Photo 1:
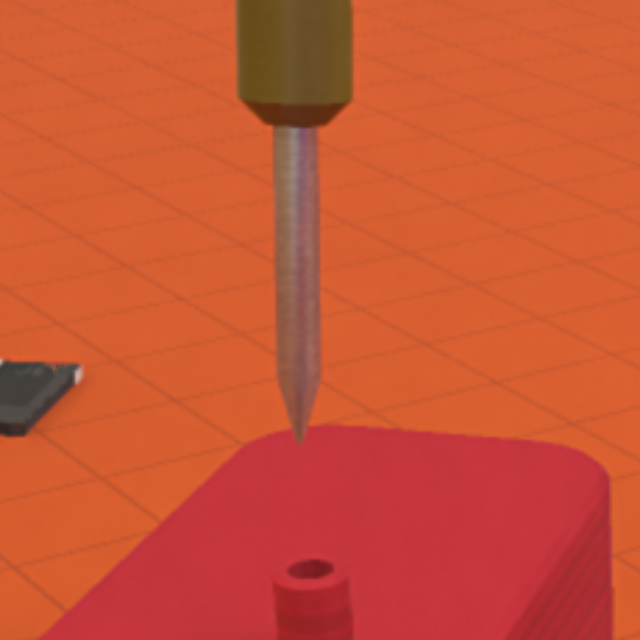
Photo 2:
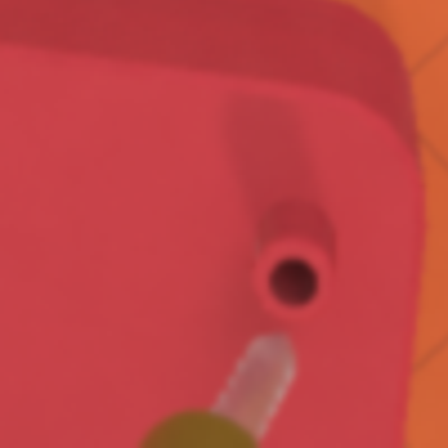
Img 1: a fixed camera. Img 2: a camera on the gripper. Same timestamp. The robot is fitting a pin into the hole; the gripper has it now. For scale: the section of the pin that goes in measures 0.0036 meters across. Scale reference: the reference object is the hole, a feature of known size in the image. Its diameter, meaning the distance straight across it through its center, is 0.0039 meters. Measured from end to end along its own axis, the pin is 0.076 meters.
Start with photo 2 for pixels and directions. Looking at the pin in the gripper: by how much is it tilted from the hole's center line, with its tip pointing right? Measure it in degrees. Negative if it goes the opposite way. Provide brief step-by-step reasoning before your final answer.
Tip at (285, 336)
10 mm back along its center line: (258, 384)
If it were straight, that would be at (282, 388)
The difference has a component of 23.8 px left
At about 14.74 px/mm, that's 23.8 / 14.74 = 1.6 mm
Its tail end leans asin(1.6 / 10) = 9° that way, so its tip points right
So: +9
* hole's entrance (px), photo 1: (310, 569)
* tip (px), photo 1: (299, 442)
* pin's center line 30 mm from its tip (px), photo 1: (294, 68)
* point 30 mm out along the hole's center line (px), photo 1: (285, 219)
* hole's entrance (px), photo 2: (293, 282)
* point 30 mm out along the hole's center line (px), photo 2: (285, 435)
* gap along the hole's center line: 11.1 mm
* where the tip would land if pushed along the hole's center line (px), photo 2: (288, 285)
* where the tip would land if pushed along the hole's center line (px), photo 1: (308, 567)
